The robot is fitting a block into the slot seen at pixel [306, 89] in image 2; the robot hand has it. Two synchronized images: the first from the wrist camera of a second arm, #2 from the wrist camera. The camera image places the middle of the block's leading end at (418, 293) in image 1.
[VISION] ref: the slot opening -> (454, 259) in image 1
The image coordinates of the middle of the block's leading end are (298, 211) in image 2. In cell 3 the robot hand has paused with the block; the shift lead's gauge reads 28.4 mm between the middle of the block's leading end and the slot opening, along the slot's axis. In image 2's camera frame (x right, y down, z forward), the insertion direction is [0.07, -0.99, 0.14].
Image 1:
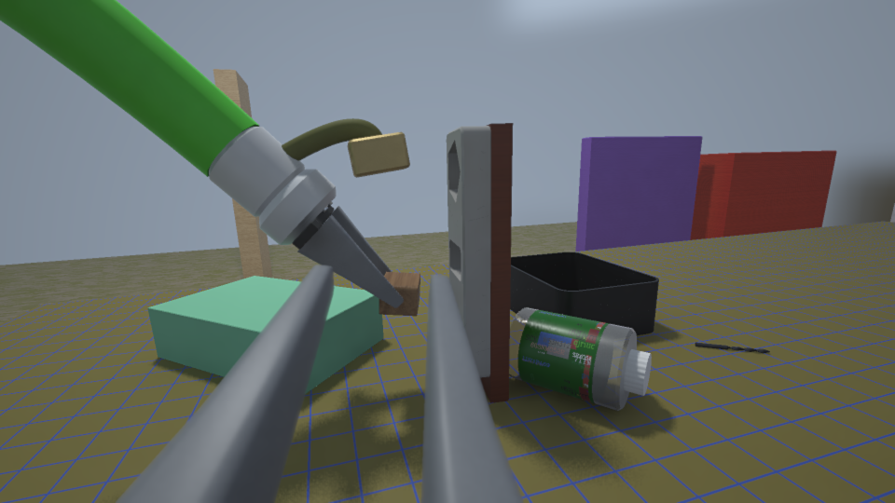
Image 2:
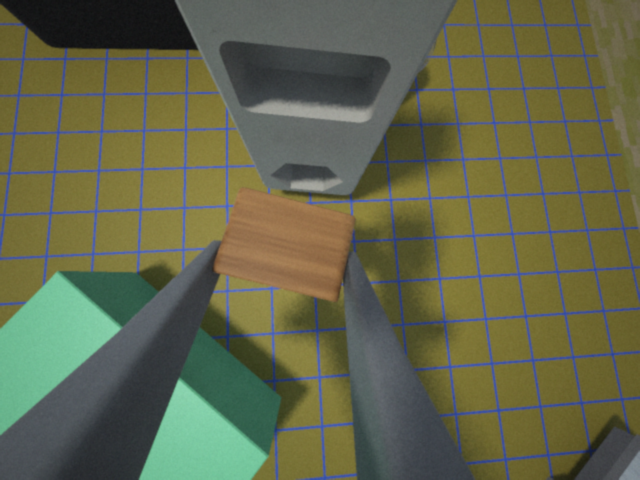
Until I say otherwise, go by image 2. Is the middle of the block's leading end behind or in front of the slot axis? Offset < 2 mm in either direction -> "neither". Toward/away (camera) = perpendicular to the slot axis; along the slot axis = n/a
behind
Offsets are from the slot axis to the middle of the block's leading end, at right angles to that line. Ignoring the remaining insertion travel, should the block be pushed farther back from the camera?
No.
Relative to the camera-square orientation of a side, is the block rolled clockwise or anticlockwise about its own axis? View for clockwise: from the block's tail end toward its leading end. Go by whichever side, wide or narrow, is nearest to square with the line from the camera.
anticlockwise
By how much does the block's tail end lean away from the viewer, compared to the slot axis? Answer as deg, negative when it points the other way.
-3.8
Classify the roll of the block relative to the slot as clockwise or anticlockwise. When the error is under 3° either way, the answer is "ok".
ok
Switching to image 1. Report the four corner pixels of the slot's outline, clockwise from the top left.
(449, 238), (460, 248), (461, 282), (450, 268)
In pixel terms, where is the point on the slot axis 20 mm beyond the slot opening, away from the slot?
(428, 261)
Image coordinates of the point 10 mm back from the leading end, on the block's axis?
(405, 293)
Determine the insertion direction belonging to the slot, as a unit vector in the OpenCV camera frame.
[0.99, -0.06, 0.15]
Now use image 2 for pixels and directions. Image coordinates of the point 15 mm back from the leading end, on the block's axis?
(287, 251)
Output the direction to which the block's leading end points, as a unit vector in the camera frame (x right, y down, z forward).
[0.23, -0.95, 0.22]
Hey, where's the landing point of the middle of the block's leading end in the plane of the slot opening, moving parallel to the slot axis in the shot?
(304, 138)
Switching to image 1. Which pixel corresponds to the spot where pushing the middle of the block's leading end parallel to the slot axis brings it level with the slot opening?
(455, 290)
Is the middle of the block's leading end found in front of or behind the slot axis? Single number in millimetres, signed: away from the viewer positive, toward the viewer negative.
7.5
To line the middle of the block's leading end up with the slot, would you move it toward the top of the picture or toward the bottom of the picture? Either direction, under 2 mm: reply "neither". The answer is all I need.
up
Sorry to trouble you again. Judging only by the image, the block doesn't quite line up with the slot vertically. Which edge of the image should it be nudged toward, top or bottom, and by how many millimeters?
Top, 24.1 mm
